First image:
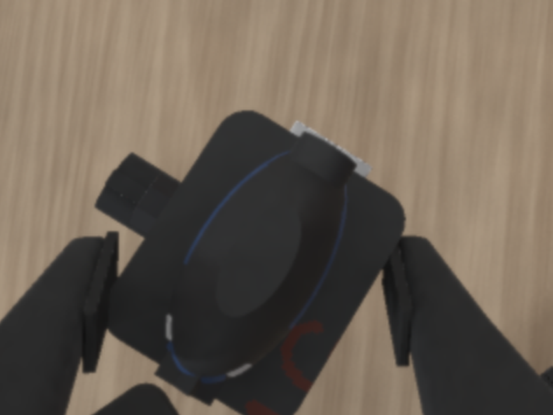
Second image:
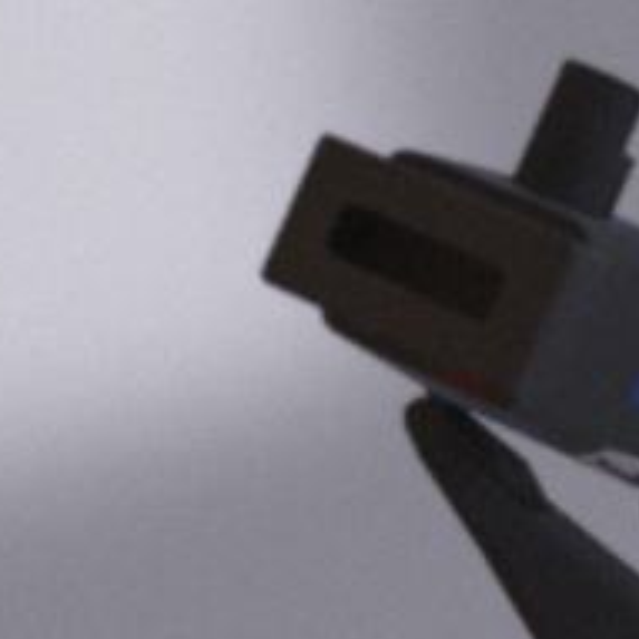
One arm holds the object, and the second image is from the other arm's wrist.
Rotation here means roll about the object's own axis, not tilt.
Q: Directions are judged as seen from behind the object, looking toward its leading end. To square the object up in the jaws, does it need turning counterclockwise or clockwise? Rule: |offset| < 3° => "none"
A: counterclockwise
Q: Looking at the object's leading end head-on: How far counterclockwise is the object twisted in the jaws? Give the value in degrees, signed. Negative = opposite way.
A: +31
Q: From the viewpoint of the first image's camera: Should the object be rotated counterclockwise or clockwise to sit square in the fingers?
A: counterclockwise
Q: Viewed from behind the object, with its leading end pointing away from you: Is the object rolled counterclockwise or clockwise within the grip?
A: clockwise
